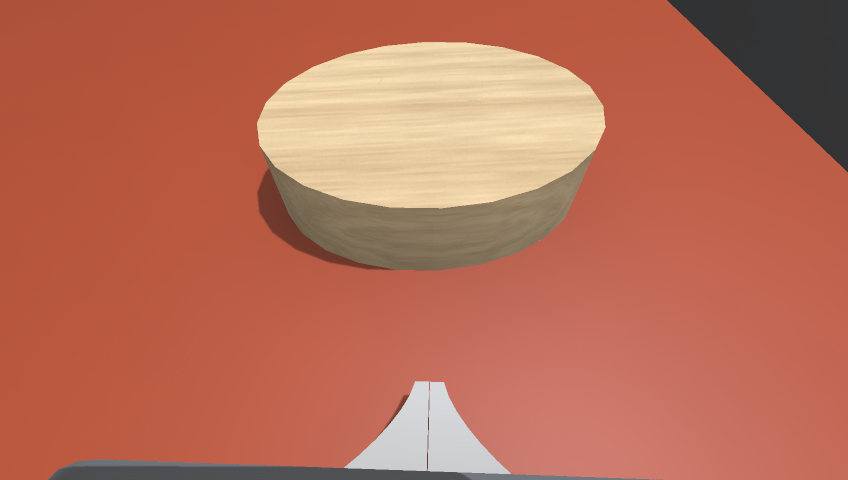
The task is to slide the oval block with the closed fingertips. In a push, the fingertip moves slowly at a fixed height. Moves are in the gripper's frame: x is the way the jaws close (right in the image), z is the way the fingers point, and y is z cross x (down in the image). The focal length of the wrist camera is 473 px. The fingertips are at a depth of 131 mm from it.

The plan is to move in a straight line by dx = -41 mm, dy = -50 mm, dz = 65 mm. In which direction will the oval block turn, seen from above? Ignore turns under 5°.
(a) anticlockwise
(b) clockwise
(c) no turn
b

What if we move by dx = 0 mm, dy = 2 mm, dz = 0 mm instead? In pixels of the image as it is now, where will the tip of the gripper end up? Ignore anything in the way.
[429, 395]

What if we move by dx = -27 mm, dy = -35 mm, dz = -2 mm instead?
[325, 274]

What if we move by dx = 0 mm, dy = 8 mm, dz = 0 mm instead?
[428, 413]
